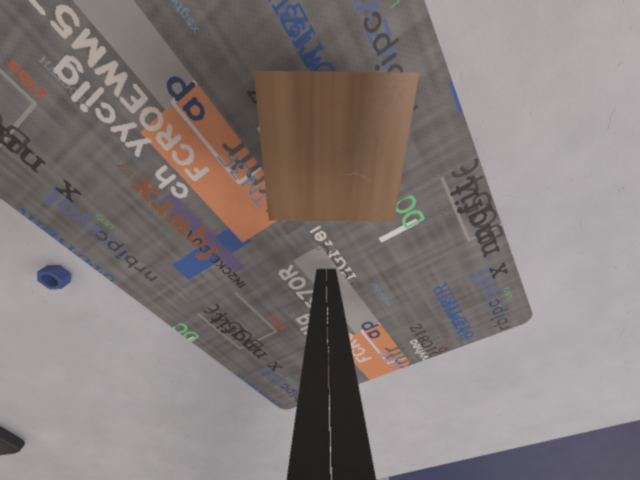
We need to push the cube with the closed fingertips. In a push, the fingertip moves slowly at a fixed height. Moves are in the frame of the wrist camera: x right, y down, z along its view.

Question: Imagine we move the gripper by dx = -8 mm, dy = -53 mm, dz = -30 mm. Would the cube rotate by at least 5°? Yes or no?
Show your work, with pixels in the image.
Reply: The push goes from [326, 273] to [309, 159].
In the image, it goes mostly up.
The center of mass is at [331, 143]. Projected to the push's height, it's at [330, 138].
The push's line passes left of the center of mass.
Pushing up, left of the center of mass, turns it clockwise.
Answer: Yes

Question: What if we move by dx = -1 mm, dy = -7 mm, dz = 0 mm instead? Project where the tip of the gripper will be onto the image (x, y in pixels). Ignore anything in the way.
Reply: [323, 260]
